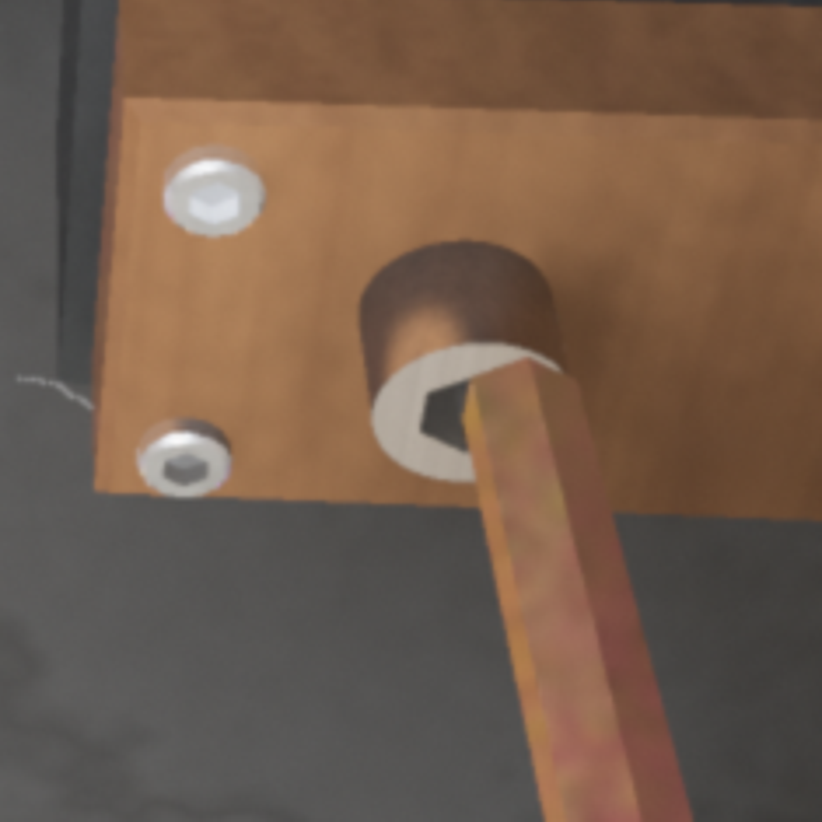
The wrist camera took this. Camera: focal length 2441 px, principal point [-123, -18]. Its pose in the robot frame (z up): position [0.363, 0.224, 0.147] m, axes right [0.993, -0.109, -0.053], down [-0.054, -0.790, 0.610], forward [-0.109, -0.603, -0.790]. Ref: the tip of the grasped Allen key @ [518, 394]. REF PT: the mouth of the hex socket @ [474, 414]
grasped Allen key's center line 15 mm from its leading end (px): [570, 619]
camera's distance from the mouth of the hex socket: 14.8 cm
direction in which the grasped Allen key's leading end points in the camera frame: [0.05, -0.57, 0.82]
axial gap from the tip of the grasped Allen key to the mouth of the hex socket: 9.4 mm
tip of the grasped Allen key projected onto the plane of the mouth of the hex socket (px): [492, 268]

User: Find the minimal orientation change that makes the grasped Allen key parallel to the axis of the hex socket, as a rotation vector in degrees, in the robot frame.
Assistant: [3, -1, 0]

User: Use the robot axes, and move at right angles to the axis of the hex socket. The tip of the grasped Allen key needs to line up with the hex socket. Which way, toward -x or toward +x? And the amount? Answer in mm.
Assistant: 0.5 mm -x

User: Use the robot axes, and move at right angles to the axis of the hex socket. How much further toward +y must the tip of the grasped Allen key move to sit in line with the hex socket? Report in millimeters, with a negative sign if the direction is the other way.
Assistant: -11.8

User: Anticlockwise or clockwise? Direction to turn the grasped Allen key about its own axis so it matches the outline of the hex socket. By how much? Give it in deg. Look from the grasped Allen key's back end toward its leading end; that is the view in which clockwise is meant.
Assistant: 0°

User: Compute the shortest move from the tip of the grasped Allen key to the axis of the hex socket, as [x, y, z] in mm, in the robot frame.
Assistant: [-0.5, -11.8, 0.0]

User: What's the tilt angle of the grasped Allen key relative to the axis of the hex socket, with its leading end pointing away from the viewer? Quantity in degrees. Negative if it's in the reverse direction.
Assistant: 3

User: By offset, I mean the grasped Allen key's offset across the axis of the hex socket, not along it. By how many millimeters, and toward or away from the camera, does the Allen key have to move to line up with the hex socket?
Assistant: 11.5 mm away from the camera.

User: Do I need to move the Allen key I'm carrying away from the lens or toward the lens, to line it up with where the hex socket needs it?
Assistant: I need to move it away from the lens.

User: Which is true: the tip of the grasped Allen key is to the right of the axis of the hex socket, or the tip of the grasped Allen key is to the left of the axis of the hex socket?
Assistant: right

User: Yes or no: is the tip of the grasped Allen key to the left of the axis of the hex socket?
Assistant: no
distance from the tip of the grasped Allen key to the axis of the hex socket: 11.8 mm
